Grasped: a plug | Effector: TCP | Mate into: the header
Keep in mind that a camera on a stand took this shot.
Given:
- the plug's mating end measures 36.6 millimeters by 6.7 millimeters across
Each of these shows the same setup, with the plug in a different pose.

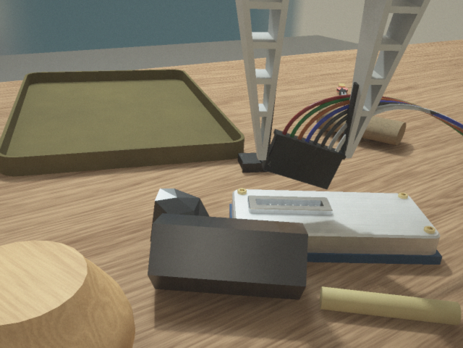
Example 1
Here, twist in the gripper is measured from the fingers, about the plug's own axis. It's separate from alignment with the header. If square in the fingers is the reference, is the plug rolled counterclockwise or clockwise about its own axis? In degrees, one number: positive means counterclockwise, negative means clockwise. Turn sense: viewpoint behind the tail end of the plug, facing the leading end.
-6
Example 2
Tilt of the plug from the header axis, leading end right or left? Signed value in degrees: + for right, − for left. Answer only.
-17
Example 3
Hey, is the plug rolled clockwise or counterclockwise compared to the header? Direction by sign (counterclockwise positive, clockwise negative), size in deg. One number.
+2
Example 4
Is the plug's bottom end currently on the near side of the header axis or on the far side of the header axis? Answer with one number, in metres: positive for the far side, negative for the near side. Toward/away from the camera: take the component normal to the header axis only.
-0.0052

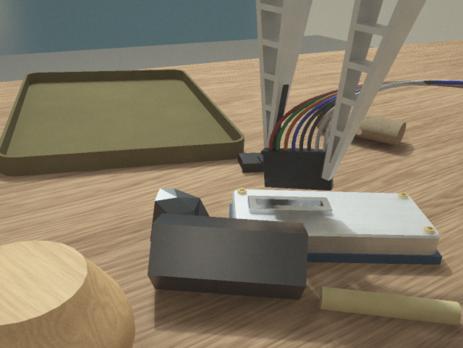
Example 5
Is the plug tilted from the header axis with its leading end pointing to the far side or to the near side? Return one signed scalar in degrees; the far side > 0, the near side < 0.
-7
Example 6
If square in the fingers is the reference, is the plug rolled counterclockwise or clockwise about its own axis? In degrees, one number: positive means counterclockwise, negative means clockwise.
+19
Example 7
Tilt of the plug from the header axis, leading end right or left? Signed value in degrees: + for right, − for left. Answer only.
+8
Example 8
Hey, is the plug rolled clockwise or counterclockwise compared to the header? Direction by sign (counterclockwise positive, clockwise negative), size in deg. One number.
-23
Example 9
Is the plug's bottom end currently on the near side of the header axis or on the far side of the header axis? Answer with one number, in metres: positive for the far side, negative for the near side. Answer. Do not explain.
+0.0013

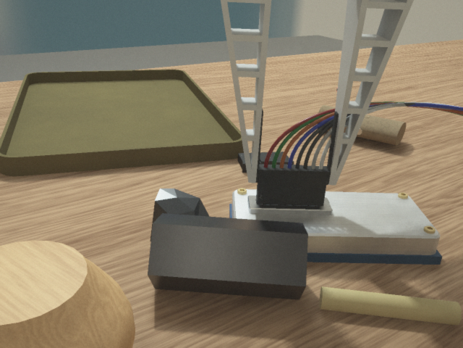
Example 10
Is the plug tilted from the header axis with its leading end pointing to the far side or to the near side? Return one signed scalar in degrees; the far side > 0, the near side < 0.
0
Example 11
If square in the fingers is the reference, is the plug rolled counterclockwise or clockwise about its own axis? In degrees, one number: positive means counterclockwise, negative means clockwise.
0
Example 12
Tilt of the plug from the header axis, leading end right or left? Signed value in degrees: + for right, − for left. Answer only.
0
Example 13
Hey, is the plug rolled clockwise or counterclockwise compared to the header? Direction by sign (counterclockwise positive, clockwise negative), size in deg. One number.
0
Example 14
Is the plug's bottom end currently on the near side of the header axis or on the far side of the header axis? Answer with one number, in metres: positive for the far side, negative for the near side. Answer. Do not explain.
0.0000

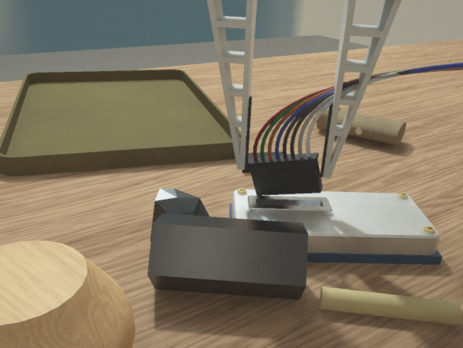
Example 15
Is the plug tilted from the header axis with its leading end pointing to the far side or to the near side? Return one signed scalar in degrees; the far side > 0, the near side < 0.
+4
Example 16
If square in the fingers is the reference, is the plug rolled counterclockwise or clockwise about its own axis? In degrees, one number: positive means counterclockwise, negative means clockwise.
-11
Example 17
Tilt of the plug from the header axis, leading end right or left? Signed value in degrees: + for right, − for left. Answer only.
+16
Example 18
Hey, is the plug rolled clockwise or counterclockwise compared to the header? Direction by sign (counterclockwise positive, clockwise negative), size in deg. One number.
-21
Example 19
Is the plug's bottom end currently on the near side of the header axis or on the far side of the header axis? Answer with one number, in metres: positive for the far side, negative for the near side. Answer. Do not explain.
+0.0029
